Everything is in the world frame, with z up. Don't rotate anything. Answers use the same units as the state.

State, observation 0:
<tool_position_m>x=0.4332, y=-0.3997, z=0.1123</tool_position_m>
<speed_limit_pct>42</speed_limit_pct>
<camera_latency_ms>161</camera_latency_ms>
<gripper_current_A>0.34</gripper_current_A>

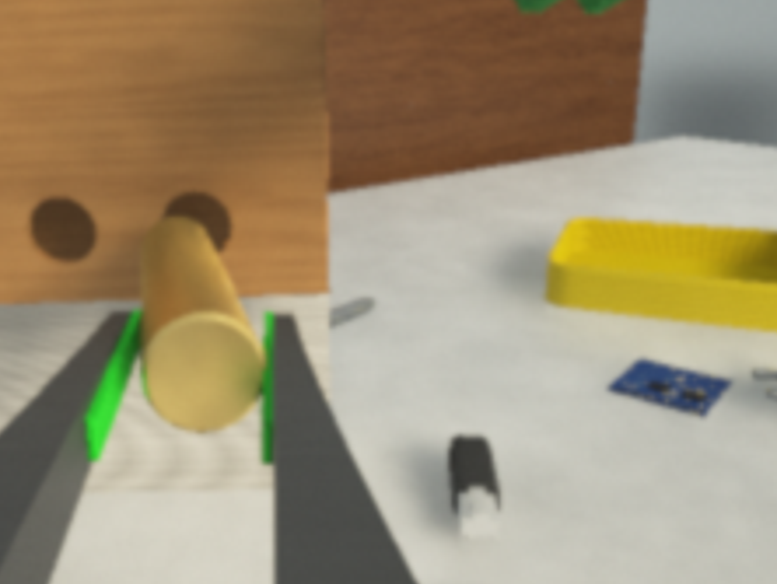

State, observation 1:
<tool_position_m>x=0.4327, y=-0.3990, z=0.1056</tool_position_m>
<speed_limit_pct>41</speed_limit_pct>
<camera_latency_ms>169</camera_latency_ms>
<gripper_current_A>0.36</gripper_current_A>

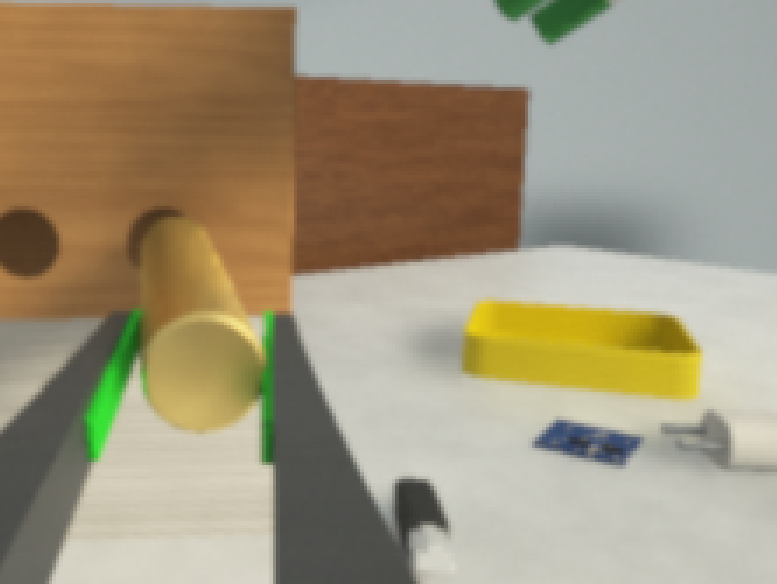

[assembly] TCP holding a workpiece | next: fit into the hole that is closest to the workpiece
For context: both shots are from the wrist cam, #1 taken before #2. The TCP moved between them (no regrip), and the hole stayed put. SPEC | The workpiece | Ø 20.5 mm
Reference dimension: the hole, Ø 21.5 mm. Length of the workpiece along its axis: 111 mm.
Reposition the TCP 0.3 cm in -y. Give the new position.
x=0.4327, y=-0.4020, z=0.1056
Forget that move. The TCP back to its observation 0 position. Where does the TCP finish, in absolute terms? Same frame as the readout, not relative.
x=0.4332, y=-0.3997, z=0.1123
